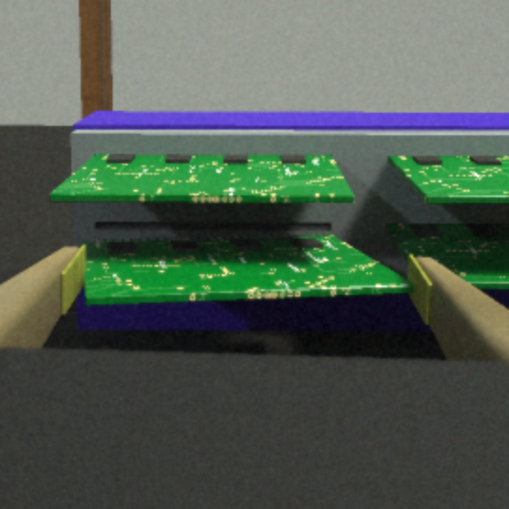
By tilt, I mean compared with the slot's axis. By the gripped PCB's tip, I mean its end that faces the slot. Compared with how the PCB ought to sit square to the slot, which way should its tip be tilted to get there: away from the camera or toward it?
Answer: Toward it

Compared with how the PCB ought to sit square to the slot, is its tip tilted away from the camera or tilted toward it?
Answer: Away from the camera

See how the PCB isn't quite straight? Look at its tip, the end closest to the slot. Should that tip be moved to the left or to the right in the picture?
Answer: Right

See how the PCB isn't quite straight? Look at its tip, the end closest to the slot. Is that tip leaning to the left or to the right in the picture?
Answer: Left
